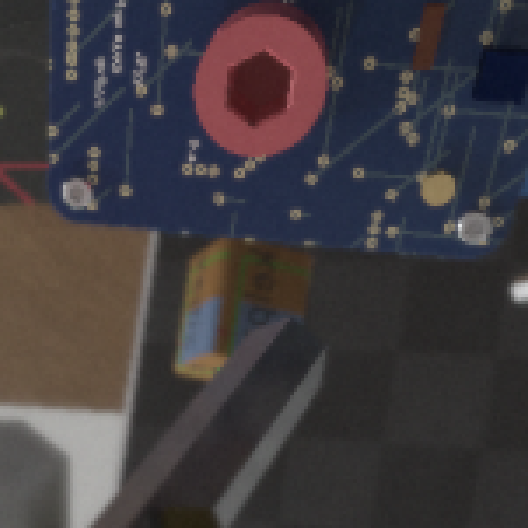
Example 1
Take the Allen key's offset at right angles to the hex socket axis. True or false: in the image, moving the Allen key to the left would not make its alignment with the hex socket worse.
True

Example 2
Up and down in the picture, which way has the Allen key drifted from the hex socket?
Down

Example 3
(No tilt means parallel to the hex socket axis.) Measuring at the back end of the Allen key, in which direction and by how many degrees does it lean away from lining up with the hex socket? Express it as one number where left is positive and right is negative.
+15°

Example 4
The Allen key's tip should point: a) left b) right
a

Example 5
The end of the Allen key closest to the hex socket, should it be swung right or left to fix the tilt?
It should be swung left.

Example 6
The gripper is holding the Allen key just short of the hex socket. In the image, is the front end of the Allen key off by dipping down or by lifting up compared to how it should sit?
up

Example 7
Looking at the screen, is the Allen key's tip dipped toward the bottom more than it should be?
No
